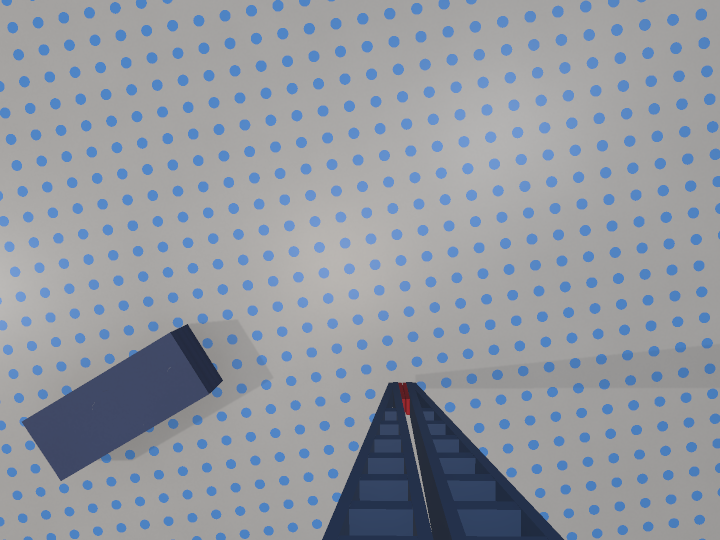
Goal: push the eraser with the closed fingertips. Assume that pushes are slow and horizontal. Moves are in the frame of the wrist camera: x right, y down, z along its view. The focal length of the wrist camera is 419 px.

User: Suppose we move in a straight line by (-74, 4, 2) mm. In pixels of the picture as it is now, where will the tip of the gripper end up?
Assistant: (188, 398)

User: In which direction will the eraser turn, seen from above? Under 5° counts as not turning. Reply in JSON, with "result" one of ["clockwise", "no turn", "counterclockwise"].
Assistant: {"result": "counterclockwise"}

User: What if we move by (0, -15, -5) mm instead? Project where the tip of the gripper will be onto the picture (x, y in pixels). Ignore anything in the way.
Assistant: (403, 346)
